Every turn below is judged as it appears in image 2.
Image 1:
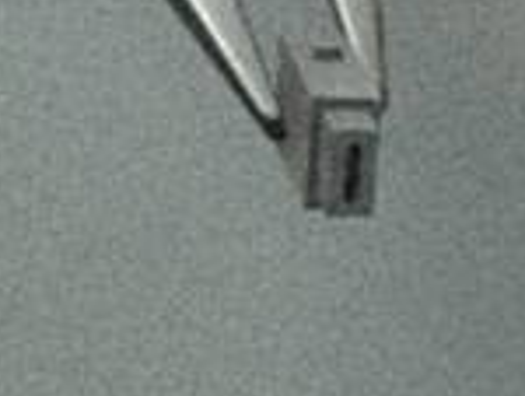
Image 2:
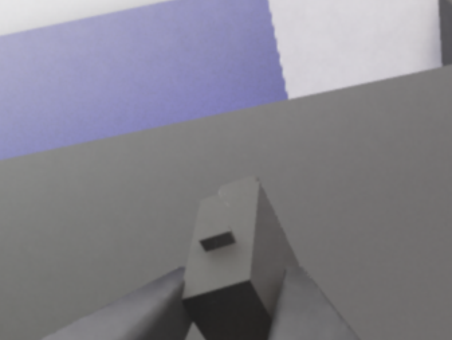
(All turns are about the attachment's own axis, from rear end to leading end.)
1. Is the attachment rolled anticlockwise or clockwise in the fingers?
anticlockwise
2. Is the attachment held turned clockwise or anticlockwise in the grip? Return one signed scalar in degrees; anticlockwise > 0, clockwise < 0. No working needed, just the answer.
19
